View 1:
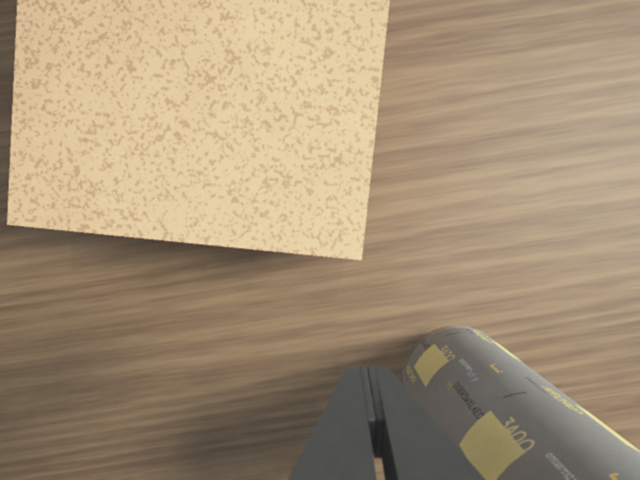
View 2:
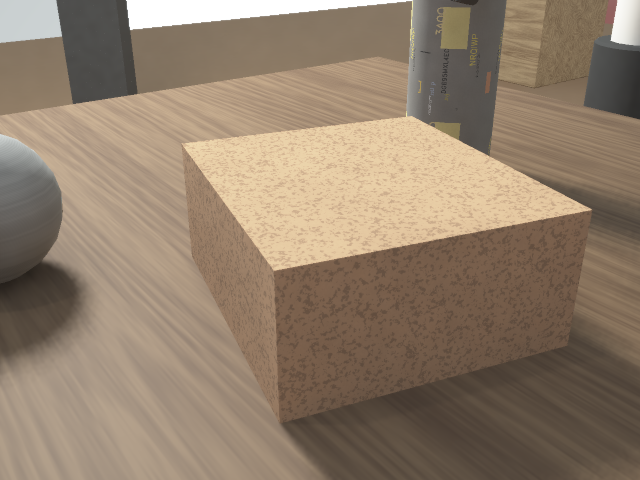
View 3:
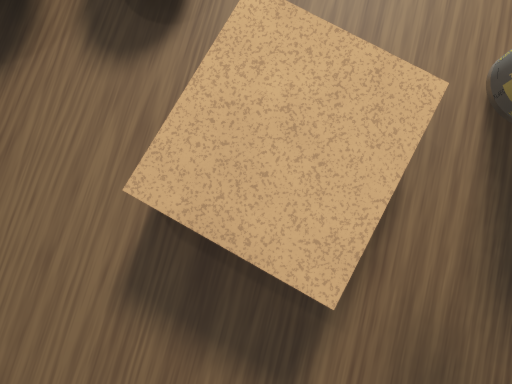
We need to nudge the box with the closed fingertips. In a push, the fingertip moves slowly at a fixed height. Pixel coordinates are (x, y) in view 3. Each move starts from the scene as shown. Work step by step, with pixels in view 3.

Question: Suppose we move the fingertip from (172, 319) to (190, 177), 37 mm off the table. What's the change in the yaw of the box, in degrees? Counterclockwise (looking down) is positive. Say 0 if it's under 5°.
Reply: Center of mass: (285, 150)
Looking along the push, its line passes 50 mm left of the center of mass.
Pushing on the left turns it clockwise.
Answer: -17

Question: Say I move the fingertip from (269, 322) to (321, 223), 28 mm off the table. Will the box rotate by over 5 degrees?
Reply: Center of mass: (285, 150)
Looking along the push, its line passes 38 mm right of the center of mass.
Pushing on the right turns it counterclockwise.
Answer: Yes.

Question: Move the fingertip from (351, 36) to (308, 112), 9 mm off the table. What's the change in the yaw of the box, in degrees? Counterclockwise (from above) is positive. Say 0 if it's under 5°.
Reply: Center of mass: (285, 150)
The line of the push goes through the center of mass.
That leaves almost no lever to turn it.
Answer: 0

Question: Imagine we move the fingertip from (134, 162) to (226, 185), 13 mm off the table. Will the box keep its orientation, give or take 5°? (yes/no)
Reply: Center of mass: (285, 150)
Looking along the push, its line passes 26 mm right of the center of mass.
Pushing on the right turns it counterclockwise.
Answer: no

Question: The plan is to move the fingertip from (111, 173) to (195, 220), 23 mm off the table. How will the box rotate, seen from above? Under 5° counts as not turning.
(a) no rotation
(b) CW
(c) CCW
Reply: Center of mass: (285, 150)
Looking along the push, its line passes 60 mm right of the center of mass.
Pushing on the right turns it counterclockwise.
Answer: c
